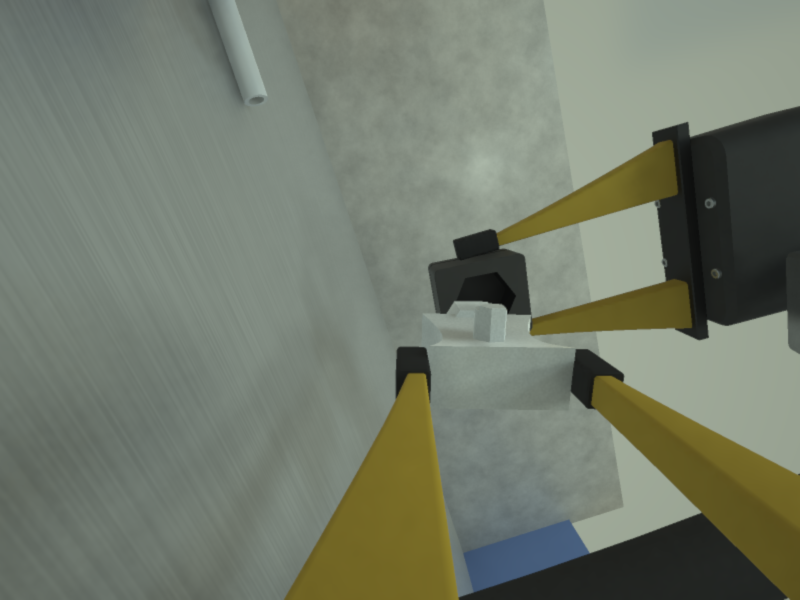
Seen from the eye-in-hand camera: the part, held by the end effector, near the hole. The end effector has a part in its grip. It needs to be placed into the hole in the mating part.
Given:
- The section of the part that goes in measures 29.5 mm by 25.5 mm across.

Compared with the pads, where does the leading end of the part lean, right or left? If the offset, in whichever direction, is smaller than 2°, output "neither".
neither
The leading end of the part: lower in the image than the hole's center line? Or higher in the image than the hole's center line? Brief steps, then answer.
Leading end at [468, 327], hole at [484, 301]
Gap along the axis ≈ 12.7 mm
Pushed straight in, it lands at [462, 320]
Its miss has a component of 18.0 px down in the image
Scale that way ≈ 1.97 px/mm
Offset = 18.0 / 1.97 = 9.1 mm
=> lower
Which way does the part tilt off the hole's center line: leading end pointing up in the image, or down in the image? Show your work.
Leading end at [468, 327]
50 mm back along its center line: [494, 368]
If it were straight, that would be at [503, 373]
The difference has a component of 4.4 px up in the image
At about 2.78 px/mm, that's 4.4 / 2.78 = 1.6 mm
Its tail end leans asin(1.6 / 50) = 2° that way, so its leading end points down in the image
=> down
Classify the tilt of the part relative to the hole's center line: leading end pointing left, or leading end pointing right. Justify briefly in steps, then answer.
Leading end at [468, 327]
50 mm back along its center line: [494, 368]
If it were straight, that would be at [503, 373]
The difference has a component of 9.4 px left
At about 2.94 px/mm, that's 9.4 / 2.94 = 3.2 mm
Its tail end leans asin(3.2 / 50) = 4° that way, so its leading end points right
=> right
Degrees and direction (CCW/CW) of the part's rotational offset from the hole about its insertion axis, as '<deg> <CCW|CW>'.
12 CW
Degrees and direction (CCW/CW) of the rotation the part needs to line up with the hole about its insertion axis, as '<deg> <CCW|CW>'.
12 CCW
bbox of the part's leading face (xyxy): [440, 302, 497, 353]
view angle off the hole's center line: 21°
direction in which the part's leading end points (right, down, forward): [0.01, -0.21, 0.98]
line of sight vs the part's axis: 19°
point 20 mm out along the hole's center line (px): [497, 312]
